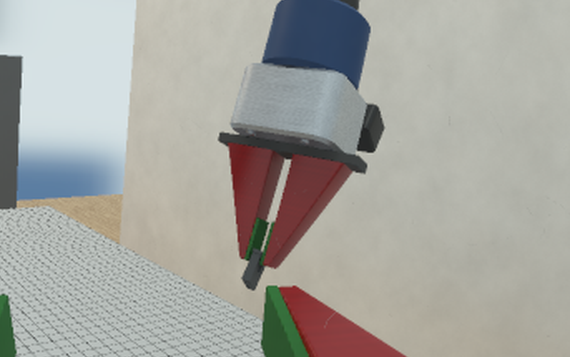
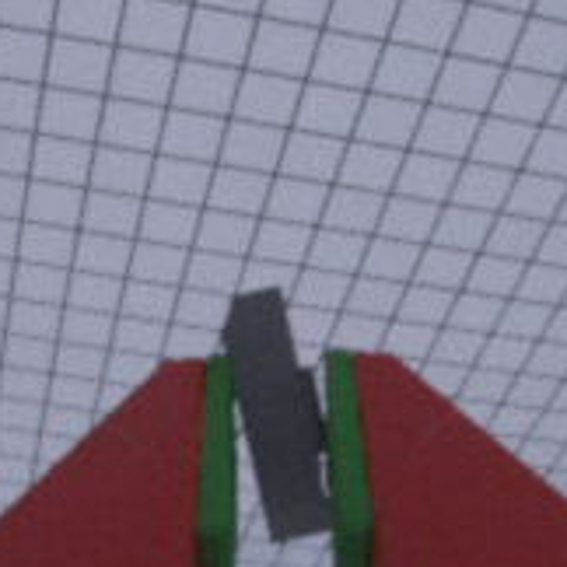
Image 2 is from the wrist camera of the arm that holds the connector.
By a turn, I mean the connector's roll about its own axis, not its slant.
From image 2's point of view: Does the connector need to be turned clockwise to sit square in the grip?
yes
